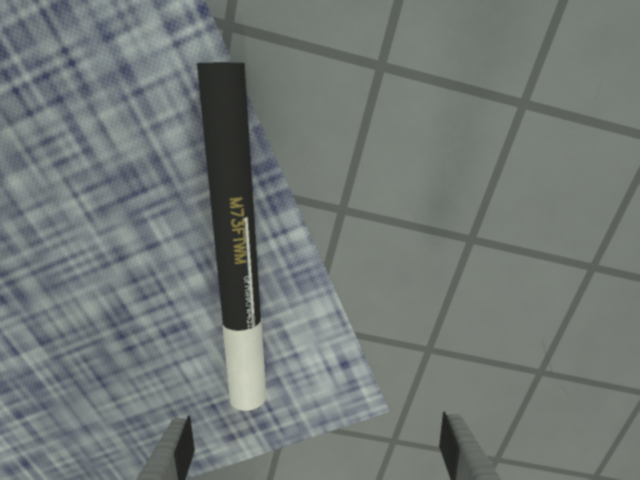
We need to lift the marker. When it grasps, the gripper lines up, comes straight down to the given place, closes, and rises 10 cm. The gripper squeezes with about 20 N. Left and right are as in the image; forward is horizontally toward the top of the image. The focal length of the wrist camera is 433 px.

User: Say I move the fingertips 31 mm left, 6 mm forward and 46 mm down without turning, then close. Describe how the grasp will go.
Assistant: It's held firmly, and lifts cleanly.
